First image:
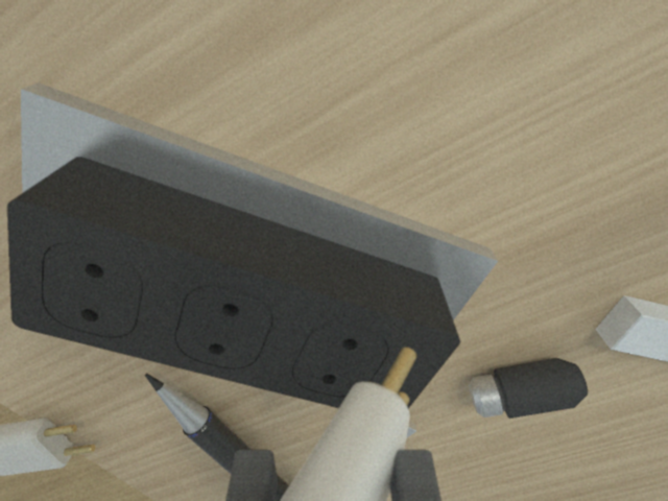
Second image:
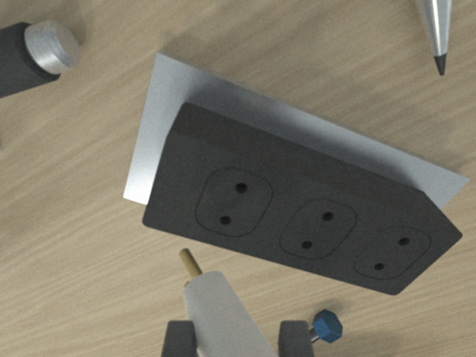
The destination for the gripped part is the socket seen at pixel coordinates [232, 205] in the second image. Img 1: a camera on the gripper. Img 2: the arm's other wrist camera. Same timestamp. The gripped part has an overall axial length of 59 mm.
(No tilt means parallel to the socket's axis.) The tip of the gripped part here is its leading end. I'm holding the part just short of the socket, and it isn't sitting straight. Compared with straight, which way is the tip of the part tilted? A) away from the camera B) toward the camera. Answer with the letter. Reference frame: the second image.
A
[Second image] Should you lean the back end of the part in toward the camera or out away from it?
away
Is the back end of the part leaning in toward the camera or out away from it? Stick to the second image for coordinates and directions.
toward
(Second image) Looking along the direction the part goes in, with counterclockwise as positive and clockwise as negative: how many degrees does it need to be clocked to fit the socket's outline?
-22°
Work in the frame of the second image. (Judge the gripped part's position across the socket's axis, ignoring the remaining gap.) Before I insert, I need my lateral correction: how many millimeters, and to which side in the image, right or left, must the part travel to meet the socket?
16 mm, right
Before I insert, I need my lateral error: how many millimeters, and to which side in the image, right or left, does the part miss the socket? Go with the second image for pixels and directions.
16 mm, left
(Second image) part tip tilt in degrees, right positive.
-29
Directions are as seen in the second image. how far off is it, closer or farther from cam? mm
farther, 19 mm
